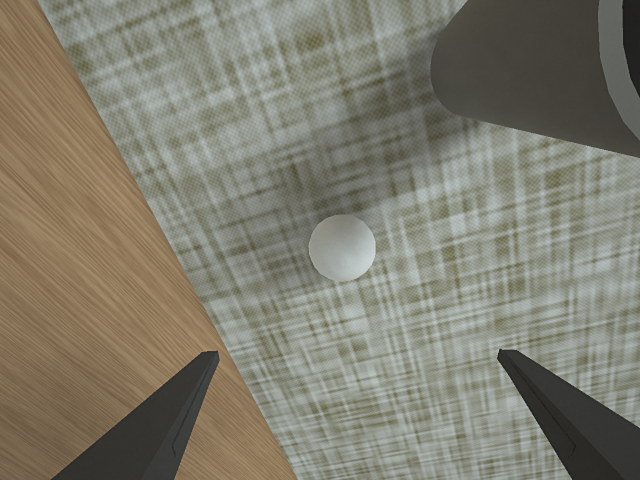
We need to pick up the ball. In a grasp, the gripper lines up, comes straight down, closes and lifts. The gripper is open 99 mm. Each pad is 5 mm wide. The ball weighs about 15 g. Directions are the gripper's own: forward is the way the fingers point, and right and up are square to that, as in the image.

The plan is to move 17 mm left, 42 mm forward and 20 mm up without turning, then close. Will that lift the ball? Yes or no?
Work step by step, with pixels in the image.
Open fingertips: (206, 255) and (418, 252)
Their height above the table: 43 mm
Way in: clear.
Between the pads: nothing. They close 7 mm short of it.
Answer: No

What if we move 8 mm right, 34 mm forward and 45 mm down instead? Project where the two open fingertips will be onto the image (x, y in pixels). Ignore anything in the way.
(268, 374) and (460, 373)

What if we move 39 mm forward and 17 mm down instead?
(249, 324) and (448, 322)

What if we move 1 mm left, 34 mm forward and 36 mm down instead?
(250, 359) and (444, 358)

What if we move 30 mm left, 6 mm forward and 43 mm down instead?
(170, 422) and (399, 422)
